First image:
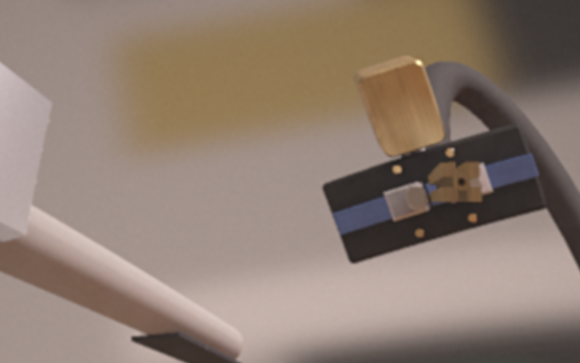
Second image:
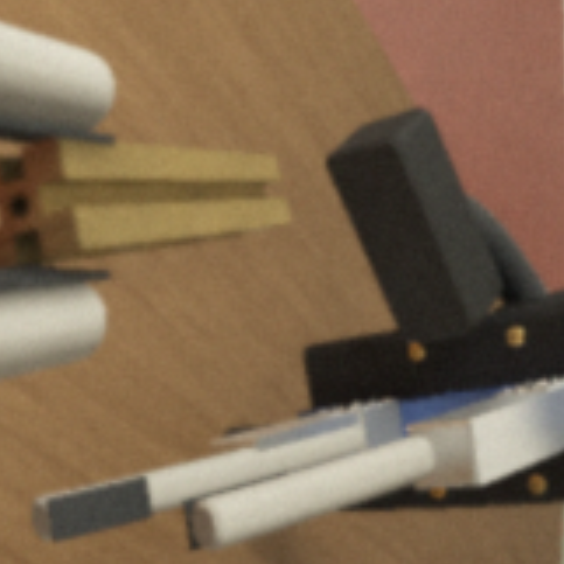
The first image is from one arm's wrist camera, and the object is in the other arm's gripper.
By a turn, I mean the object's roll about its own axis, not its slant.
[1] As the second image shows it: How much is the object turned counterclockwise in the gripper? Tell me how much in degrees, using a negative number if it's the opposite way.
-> 15.5

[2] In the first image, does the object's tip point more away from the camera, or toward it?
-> Toward

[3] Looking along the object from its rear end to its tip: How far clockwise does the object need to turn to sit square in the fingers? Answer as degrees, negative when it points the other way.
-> 15.5
